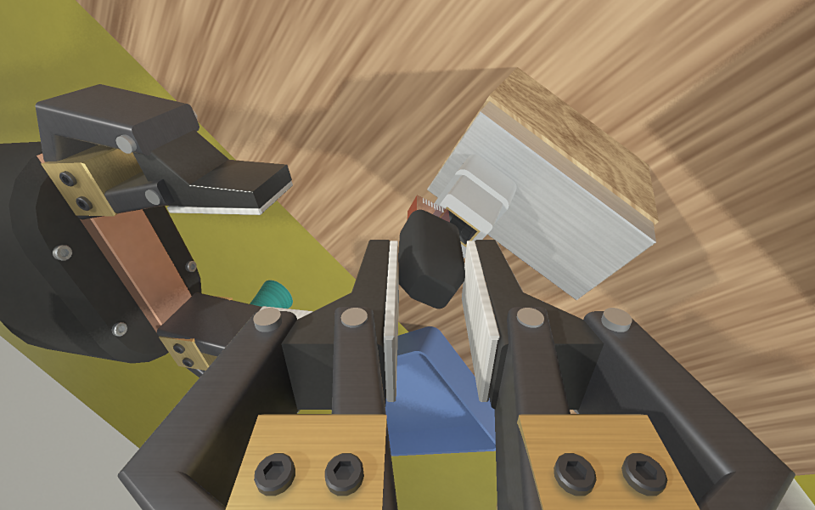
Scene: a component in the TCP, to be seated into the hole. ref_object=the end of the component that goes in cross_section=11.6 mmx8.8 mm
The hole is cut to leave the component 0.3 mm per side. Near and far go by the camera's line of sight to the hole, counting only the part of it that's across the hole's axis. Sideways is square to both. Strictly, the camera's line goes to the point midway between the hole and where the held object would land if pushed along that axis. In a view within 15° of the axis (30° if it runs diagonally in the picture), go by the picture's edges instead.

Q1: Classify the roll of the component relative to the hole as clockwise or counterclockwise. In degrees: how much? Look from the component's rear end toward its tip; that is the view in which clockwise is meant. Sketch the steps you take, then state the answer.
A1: Across its tip, its midline runs from (412, 202) to (443, 217)
Matched to the hole, that would run from (412, 202) to (442, 218)
So it's rolled about 2° counterclockwise
=> 2 deg counterclockwise

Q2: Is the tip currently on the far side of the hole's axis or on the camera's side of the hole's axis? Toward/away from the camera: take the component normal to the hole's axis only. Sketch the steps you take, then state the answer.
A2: Tip at (427, 210), hole at (456, 227)
Gap along the axis ≈ 2.6 mm
Pushed straight in, it lands at (430, 206)
Its miss has a component of 2.3 px towards the camera
Scale that way ≈ 2.52 px/mm
Offset = 2.3 / 2.52 = 0.9 mm
=> Camera's side

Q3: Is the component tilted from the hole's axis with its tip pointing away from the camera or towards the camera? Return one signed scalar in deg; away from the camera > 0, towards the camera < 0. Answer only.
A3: +12

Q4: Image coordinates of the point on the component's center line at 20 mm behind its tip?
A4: (429, 241)

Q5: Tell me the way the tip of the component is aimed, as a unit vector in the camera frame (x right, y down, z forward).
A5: [0.02, -0.54, 0.84]
